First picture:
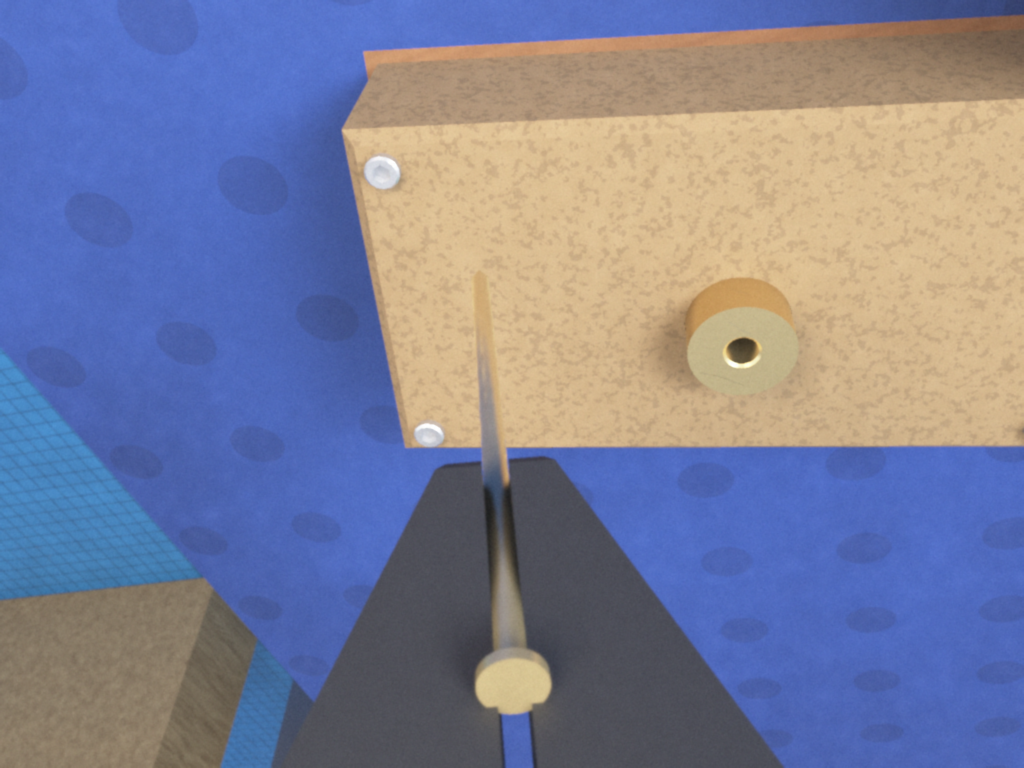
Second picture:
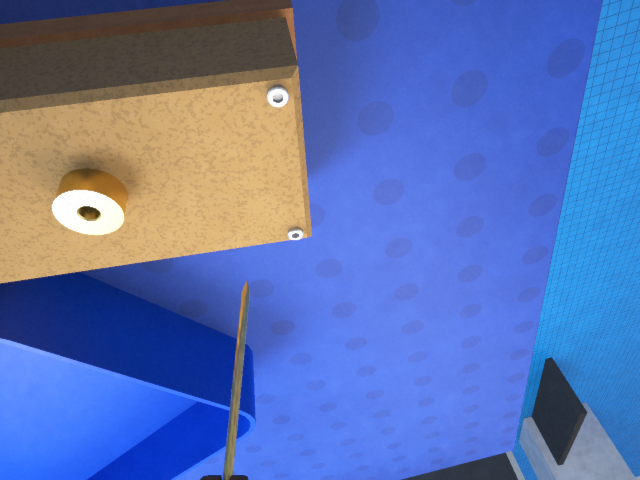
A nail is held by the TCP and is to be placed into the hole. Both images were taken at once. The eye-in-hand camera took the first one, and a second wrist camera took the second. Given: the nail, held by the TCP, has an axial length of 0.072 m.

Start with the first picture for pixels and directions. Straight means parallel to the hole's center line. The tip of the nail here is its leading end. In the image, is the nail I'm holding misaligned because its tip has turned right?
No

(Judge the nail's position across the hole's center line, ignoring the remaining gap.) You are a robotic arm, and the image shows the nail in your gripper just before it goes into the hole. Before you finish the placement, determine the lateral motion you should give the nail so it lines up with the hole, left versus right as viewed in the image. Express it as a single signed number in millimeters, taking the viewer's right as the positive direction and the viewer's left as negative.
+35.9 mm

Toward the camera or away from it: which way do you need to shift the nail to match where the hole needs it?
Away

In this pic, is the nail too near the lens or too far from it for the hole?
Too near

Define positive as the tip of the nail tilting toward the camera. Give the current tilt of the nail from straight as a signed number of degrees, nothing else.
-9

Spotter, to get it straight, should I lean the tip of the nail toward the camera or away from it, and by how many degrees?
Toward the camera, 9°
